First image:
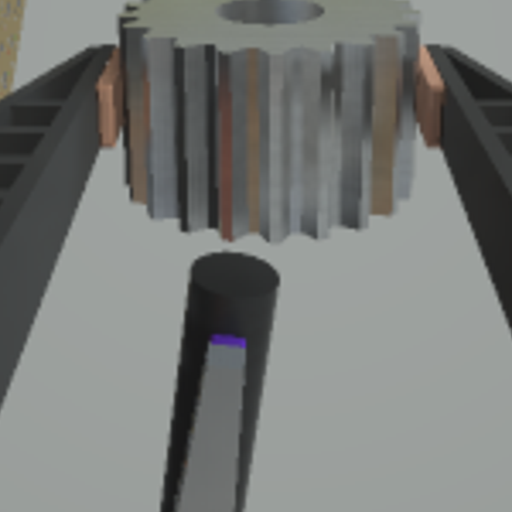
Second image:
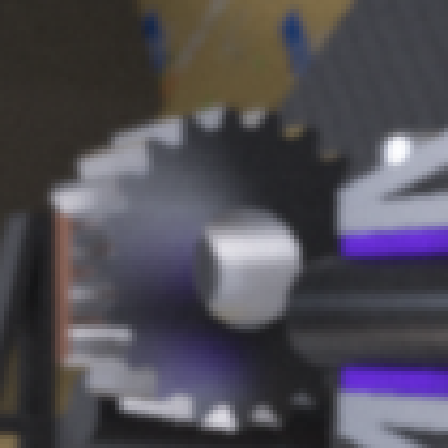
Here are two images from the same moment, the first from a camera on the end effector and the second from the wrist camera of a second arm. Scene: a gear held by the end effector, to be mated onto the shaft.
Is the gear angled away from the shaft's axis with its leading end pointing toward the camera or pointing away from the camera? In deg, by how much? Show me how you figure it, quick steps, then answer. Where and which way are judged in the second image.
Leading end at [247, 266]
20 mm back along its center line: [174, 271]
If it were straight, that would be at [153, 271]
The difference has a component of 19.8 px away from the camera
At about 7.38 px/mm, that's 19.8 / 7.38 = 2.7 mm
Its tail end leans asin(2.7 / 20) = 8° that way, so its leading end points toward the camera
=> toward, 8 deg
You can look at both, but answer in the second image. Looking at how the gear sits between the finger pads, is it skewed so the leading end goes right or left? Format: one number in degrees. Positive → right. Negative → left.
0
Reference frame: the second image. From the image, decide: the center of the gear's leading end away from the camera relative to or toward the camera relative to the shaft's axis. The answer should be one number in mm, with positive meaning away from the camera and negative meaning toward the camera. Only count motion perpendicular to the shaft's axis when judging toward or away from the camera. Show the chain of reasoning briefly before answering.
The second image: leading end at [247, 266], shaft at [327, 312]
The first image: leading end at [269, 177], shaft at [235, 273]
Let g be the gap along the axis, d the offset away from the second image's camera, and s the offset downward in the second image
s ≈ -4.9 mm
In the second image it looks 8.5 mm out along the axis: 0.59 g - 0.81 d - 0.02 s = 8.5
In the first image it looks 11.8 mm out along the axis: 0.87 g - 0.01 d - 0.48 s = 11.8
Solving: g = 10.8 mm, d = -2.5 mm
=> -2.5
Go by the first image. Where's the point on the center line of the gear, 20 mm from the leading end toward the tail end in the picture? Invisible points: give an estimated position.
[269, 15]
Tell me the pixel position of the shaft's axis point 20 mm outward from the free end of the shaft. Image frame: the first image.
[257, 116]
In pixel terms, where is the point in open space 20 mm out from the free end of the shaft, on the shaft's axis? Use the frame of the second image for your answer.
[222, 312]
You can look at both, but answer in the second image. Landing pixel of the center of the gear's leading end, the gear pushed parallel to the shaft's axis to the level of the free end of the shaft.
[306, 264]
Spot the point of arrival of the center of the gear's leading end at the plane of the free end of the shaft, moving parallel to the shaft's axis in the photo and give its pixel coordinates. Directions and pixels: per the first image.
[258, 257]
